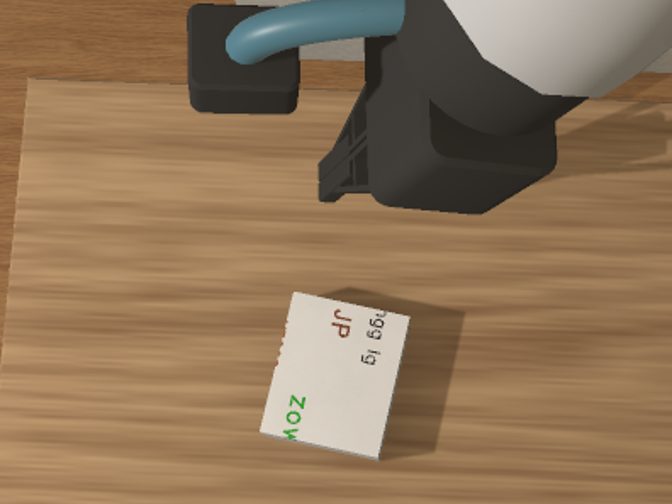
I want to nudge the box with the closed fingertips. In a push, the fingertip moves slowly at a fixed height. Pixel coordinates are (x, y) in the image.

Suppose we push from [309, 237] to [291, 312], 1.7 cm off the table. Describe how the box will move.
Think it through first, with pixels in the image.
In the image, it goes mostly down.
The center of mass is at [336, 376].
The push's line passes left of the center of mass.
Pushing down, left of the center of mass, turns it counterclockwise.
Answer: It slides, and turns counterclockwise by about 15° (seen from above).
